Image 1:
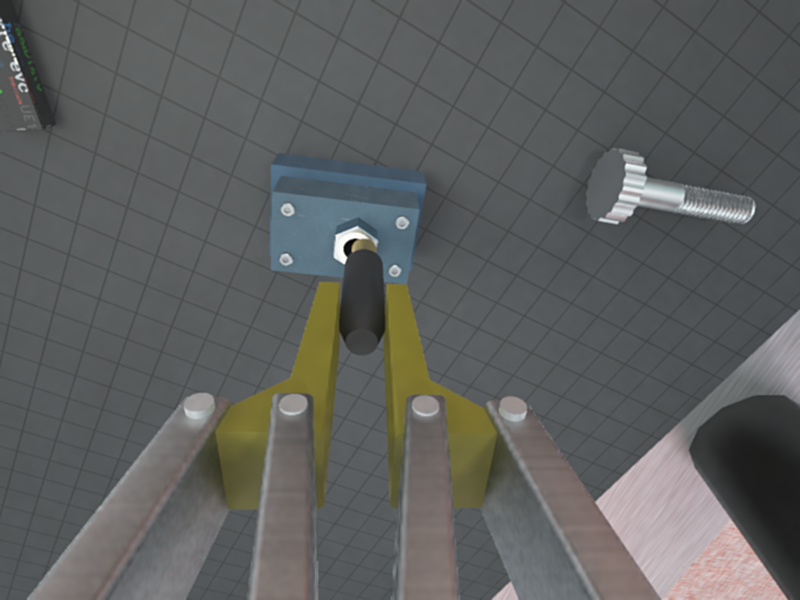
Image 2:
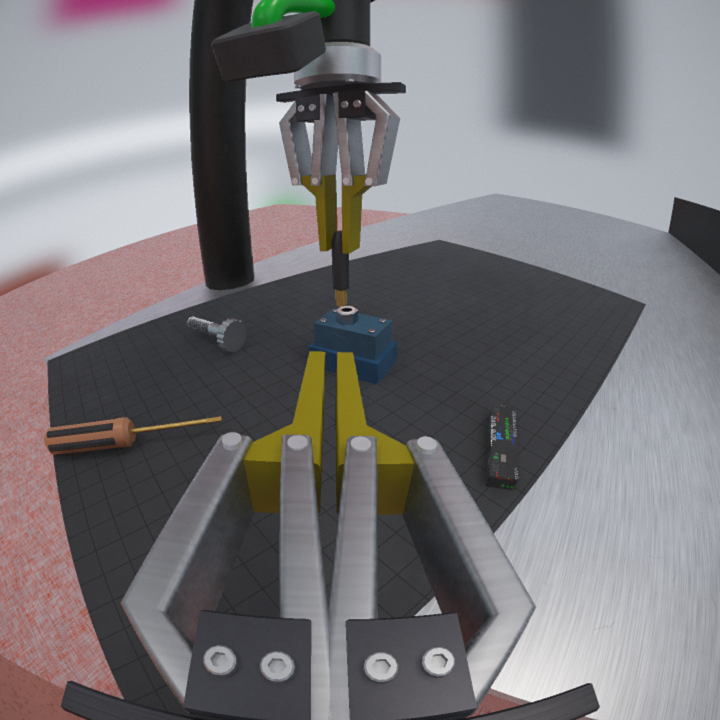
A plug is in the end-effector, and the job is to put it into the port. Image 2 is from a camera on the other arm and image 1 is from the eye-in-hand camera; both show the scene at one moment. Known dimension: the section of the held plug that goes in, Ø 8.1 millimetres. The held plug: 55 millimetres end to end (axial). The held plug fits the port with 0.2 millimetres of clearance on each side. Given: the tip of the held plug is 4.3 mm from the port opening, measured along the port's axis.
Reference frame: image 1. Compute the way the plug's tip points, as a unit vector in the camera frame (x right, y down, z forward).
[-0.05, -0.49, 0.87]

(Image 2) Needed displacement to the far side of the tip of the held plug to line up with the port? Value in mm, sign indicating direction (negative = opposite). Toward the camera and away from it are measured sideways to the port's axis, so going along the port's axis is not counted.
+1.0

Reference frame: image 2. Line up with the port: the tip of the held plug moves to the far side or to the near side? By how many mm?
Far side, 1.0 mm

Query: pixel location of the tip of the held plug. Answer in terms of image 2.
(341, 305)

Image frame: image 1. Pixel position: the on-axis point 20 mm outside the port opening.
(353, 276)

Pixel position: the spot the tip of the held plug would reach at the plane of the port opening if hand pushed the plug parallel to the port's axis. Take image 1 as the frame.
(364, 242)

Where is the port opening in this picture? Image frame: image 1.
(355, 249)

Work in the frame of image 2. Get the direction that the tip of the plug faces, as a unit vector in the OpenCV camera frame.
[0.00, 0.86, 0.51]

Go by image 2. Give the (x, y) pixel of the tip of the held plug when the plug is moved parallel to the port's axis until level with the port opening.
(341, 310)

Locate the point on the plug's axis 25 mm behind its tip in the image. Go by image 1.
(363, 283)

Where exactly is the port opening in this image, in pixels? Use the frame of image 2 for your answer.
(346, 309)

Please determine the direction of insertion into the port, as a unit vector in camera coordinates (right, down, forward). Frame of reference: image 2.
[0.00, 0.86, 0.51]

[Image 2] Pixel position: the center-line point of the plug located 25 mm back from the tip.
(340, 272)

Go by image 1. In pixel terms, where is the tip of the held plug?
(364, 248)

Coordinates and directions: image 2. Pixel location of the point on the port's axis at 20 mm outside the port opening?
(346, 284)
